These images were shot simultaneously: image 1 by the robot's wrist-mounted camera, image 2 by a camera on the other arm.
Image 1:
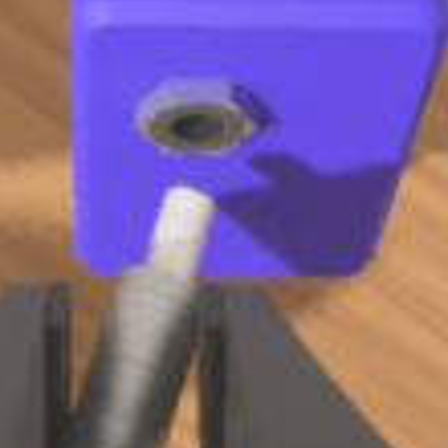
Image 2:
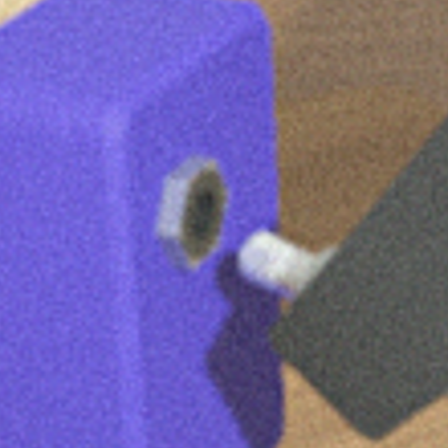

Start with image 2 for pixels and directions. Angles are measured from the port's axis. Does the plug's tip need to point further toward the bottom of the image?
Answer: Yes
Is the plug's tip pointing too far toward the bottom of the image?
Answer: No
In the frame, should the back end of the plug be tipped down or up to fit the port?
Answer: up
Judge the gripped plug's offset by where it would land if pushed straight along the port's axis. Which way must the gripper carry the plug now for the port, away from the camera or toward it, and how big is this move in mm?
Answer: Toward the camera, 2 mm.
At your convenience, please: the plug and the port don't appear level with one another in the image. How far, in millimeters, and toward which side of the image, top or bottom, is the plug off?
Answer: Toward the bottom, 3 mm
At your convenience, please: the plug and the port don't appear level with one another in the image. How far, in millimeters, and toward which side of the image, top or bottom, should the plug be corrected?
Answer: Toward the top, 3 mm
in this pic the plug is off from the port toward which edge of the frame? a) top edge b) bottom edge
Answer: b
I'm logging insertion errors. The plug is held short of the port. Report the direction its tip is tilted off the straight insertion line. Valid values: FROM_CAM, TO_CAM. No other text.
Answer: FROM_CAM
